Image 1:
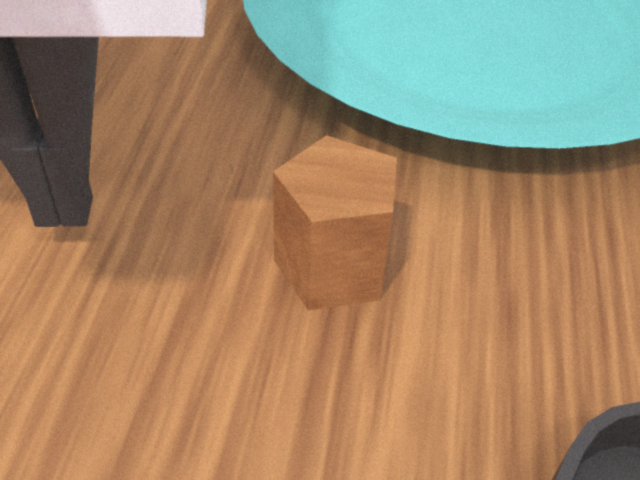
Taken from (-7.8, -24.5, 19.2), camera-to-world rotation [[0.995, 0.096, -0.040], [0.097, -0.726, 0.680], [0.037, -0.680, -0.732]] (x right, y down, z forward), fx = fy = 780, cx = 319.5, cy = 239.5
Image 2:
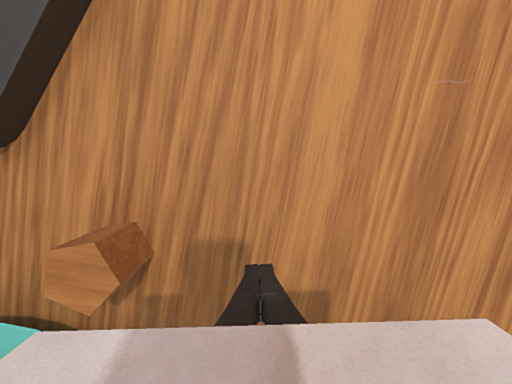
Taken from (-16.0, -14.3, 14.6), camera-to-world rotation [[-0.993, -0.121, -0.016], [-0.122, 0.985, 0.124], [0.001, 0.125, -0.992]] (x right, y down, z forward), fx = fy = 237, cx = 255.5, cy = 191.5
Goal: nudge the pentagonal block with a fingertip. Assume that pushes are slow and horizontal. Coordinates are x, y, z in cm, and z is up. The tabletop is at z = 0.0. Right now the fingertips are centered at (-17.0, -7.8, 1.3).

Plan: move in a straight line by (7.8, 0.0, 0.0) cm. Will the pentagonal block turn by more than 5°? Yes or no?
No
